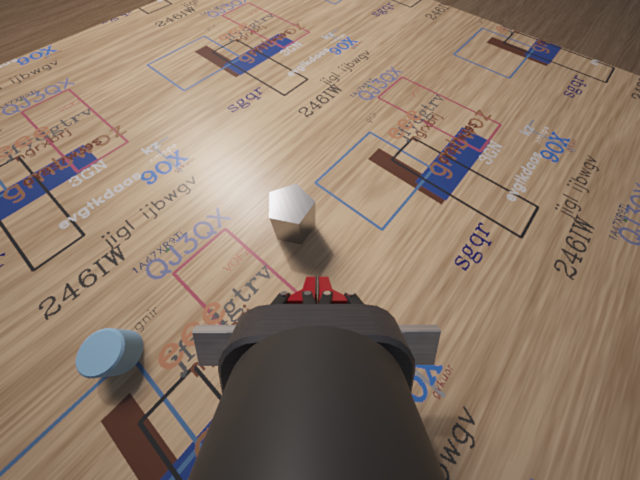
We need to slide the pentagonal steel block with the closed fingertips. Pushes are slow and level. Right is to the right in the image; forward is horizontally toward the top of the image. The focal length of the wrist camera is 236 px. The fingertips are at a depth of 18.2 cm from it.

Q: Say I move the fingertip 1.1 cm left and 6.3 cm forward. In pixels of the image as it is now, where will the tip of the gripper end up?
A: [304, 218]

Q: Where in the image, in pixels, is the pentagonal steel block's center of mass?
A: [292, 216]

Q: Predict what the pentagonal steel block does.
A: It slides, and turns counterclockwise by about 30° (seen from above).

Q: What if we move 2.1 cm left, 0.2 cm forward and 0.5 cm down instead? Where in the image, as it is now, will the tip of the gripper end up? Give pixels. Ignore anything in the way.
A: [291, 288]

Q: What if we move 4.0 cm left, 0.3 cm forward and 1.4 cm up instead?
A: [261, 281]

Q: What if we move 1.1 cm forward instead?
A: [317, 276]

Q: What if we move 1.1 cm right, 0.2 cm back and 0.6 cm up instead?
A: [331, 291]
